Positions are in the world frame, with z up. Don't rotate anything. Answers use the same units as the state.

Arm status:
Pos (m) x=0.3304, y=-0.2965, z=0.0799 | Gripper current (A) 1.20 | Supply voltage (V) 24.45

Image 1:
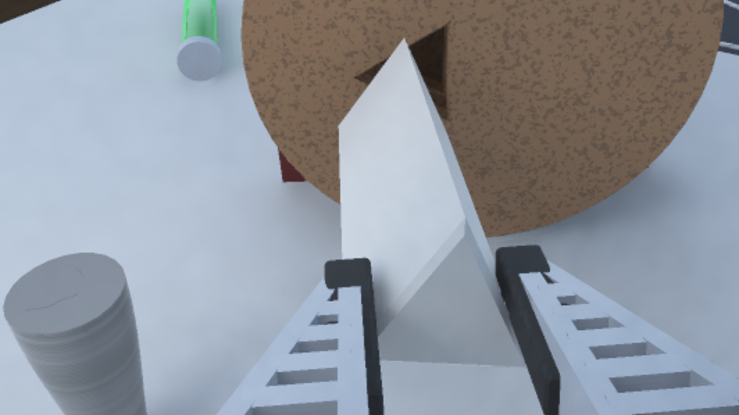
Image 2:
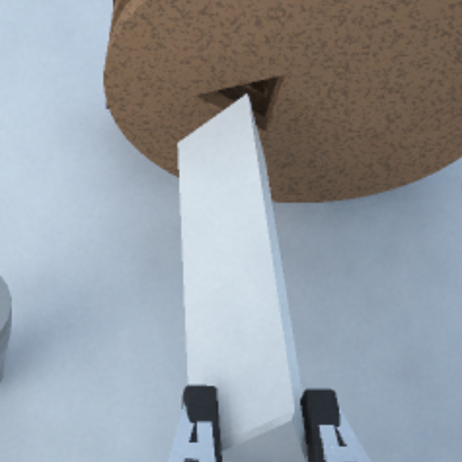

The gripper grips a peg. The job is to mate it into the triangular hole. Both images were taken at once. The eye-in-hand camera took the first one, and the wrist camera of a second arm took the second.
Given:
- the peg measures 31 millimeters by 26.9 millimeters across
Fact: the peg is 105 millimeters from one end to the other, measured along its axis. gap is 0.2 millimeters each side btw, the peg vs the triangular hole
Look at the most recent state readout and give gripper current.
1.20 A
